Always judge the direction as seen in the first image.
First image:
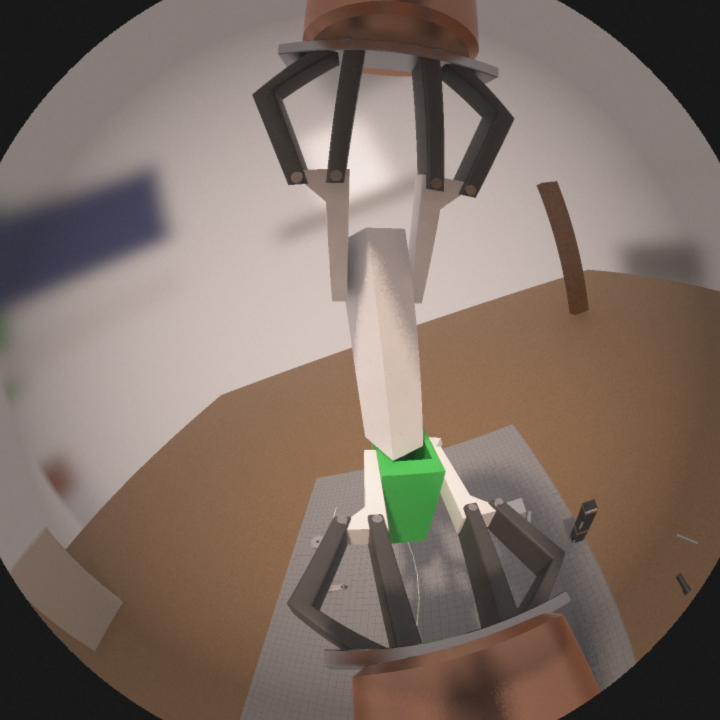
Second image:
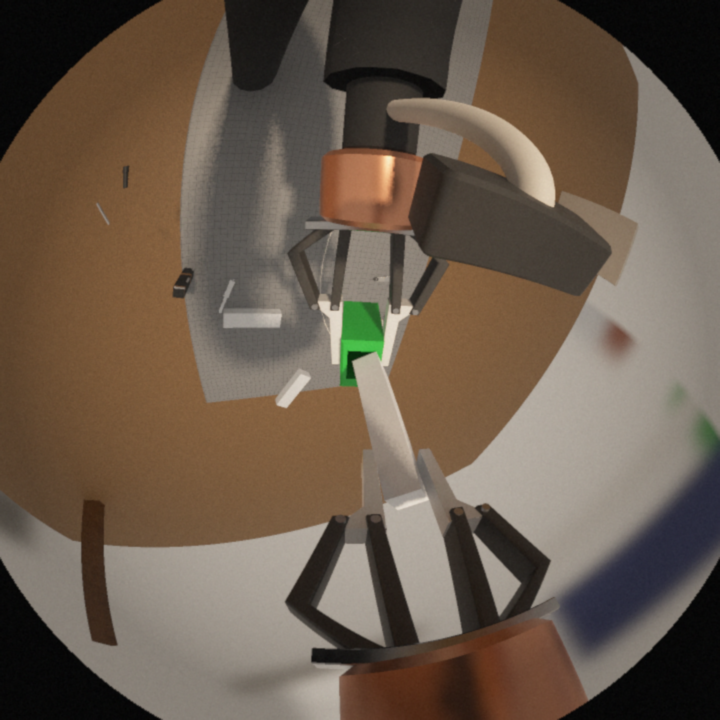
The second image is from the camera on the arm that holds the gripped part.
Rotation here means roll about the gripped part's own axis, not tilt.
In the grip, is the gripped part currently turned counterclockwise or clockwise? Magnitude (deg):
25° counterclockwise
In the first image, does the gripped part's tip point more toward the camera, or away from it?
Away
